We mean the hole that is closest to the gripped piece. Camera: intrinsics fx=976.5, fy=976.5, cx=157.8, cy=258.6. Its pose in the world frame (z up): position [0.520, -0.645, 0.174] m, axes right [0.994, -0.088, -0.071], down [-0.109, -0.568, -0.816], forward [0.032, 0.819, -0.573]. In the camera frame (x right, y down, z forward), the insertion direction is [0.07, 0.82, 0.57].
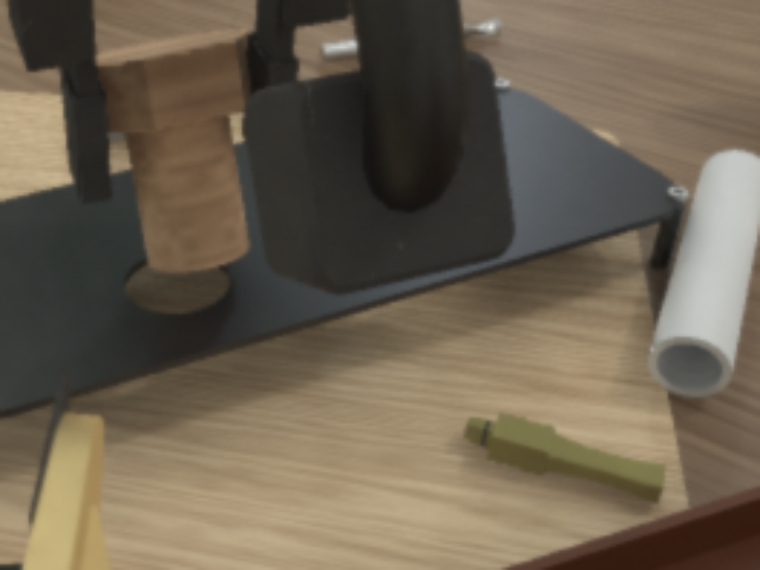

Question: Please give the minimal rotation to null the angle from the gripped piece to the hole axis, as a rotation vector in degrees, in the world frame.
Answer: [17, 5, 0]

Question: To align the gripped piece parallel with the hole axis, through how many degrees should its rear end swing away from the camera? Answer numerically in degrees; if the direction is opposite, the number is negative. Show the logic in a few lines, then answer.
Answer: If it were straight, the gripped piece would be seen about 55° from end-on
It's seen about 72° from end-on
Its rear end leans 72 - 55 = 17° further from the camera, so its bottom points nearer to the camera
So: -17

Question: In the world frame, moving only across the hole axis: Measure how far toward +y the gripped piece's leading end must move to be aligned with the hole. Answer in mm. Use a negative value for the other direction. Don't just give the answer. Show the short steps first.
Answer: Move to the right ≈ -6.1 mm, along [1.00, -0.07, 0.00]
Move further from the camera ≈ -3.2 mm, along [0.07, 1.00, 0.00]
y: -6.1 × -0.07 + -3.2 × 1.0 = -2.8 mm
So: -2.8

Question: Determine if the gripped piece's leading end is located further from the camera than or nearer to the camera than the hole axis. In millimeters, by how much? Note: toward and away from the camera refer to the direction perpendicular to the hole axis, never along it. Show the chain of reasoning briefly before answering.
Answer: Bottom at (198, 253), hole at (176, 280)
Gap along the axis ≈ 5.9 mm
Pushed straight in, it lands at (199, 271)
Its miss has a component of 7.2 px further from the camera
Scale that way ≈ 2.25 px/mm
Offset = 7.2 / 2.25 = 3.2 mm
So: Further, 3.2 mm

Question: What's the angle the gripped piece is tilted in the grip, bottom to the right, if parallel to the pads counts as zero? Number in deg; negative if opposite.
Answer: 2

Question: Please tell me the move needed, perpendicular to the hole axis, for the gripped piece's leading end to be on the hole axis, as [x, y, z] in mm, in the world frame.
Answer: [-6.3, -2.7, 0.0]

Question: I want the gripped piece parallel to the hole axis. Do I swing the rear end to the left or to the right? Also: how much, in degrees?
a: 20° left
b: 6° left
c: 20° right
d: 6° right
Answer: d

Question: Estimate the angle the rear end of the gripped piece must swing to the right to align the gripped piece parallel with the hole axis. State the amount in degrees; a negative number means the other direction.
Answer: 6

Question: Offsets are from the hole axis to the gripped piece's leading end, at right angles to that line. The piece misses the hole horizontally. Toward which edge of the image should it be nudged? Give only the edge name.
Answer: left

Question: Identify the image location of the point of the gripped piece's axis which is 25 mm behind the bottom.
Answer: (182, 160)

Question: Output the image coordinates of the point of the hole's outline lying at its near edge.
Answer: (178, 313)

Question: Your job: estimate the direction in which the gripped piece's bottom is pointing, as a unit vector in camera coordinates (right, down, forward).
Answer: [0.17, 0.94, 0.30]

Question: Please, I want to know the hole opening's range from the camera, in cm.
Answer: 25.5 cm
